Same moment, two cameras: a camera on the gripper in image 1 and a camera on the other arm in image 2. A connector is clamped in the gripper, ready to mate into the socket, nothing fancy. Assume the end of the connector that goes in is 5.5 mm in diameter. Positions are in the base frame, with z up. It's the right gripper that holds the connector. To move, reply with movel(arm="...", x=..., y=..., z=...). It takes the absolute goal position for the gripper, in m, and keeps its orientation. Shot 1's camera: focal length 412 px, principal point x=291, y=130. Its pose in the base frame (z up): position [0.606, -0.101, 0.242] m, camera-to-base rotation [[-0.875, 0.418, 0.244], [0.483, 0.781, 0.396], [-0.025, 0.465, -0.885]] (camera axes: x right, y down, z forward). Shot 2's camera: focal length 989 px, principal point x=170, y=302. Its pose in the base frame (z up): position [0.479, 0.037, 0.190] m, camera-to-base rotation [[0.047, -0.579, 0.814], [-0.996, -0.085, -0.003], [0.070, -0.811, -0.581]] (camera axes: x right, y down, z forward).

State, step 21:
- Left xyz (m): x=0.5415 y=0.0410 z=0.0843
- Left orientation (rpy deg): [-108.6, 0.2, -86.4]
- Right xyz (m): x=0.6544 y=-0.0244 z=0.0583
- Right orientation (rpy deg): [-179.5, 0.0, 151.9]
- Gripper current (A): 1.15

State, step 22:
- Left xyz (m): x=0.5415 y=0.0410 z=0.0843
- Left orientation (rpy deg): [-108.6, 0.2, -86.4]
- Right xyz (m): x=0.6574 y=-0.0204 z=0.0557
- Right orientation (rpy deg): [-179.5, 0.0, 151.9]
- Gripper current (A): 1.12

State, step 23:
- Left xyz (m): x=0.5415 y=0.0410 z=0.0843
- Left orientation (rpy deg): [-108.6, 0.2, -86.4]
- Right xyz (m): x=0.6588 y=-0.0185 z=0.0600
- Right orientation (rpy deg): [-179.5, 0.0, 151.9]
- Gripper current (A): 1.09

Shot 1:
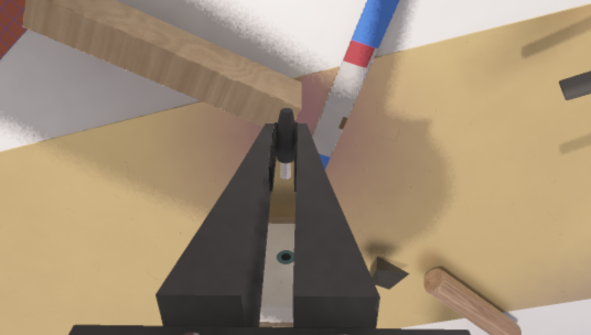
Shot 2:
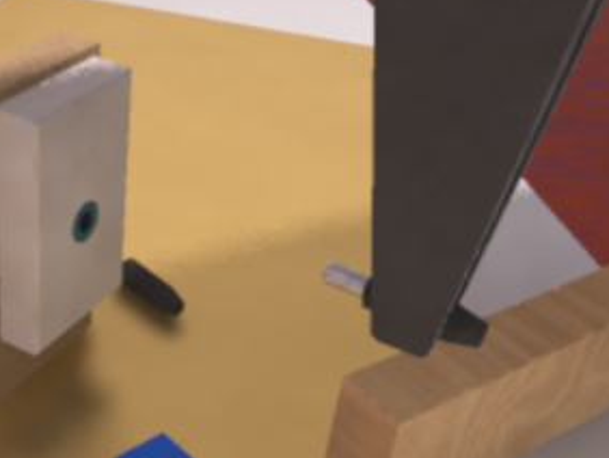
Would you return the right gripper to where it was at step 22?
movel(arm="right", x=0.6574, y=-0.0204, z=0.0557)
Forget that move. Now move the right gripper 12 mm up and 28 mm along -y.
movel(arm="right", x=0.6588, y=-0.0465, z=0.0720)
